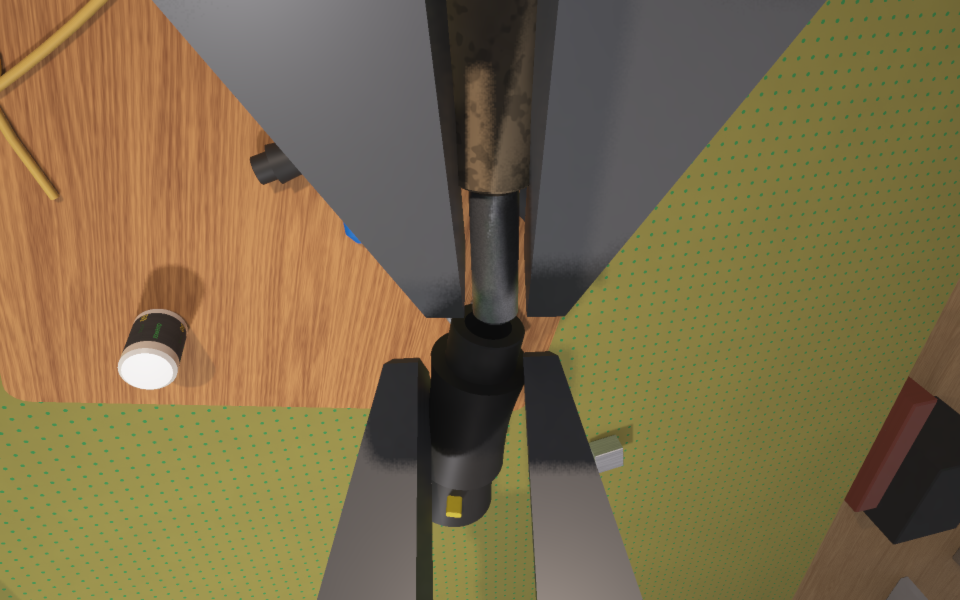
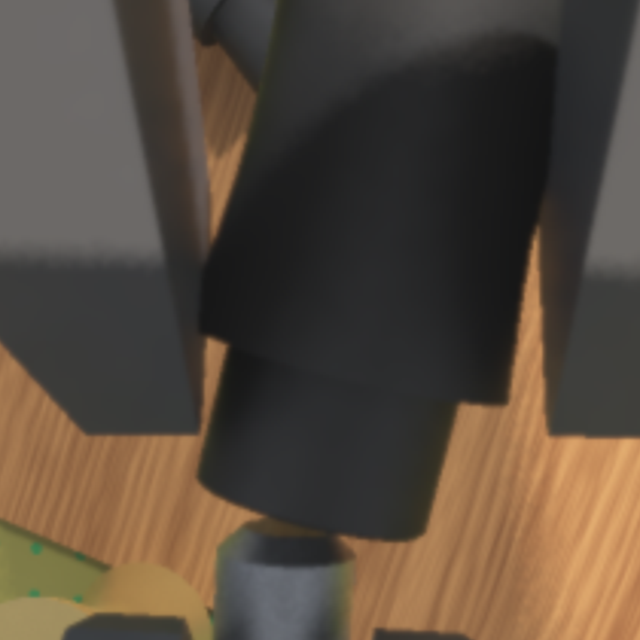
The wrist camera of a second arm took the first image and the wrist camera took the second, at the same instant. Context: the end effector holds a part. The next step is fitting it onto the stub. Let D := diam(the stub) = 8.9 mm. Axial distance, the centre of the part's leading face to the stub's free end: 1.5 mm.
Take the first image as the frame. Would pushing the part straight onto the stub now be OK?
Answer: Not yet. Tilt the part's rear end 11 degrees right, pivoting on its leading end. Move the part 1.4 mm right. Then guide it straight on.

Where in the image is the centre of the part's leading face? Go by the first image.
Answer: (488, 324)

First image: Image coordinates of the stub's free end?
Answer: (495, 316)

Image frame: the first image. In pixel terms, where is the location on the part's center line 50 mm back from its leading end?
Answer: (453, 481)

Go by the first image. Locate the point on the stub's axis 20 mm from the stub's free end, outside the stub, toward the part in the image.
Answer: (496, 390)

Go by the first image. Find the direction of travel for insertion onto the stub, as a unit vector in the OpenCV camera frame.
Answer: [-0.02, -0.82, -0.57]

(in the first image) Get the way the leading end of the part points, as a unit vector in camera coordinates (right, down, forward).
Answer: [0.17, -0.80, -0.58]

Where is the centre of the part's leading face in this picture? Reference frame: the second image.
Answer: (310, 506)

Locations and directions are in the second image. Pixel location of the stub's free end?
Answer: (287, 527)

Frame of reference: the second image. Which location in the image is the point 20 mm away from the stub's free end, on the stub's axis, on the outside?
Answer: (303, 211)

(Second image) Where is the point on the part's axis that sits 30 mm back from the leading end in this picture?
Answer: (428, 36)

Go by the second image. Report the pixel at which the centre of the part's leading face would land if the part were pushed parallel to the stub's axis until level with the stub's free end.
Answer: (309, 530)

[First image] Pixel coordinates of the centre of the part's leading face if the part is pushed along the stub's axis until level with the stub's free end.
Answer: (488, 318)
